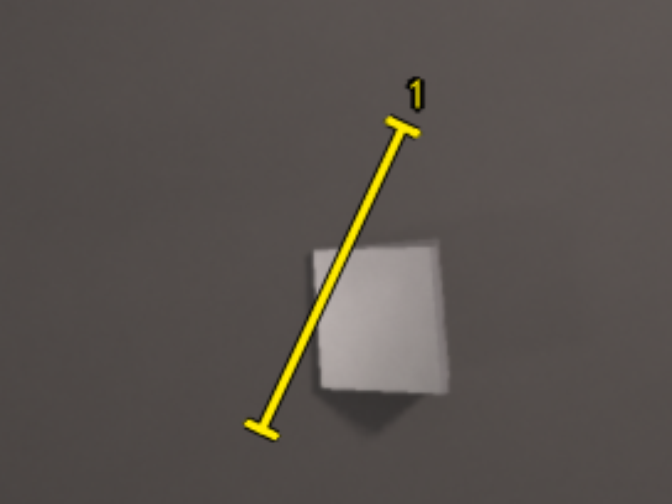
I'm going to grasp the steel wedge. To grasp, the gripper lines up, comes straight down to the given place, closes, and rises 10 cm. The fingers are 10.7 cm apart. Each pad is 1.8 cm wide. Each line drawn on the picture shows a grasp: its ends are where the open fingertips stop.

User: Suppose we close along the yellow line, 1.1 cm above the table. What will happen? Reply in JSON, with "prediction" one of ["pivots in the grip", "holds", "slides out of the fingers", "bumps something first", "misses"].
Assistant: {"prediction": "slides out of the fingers"}
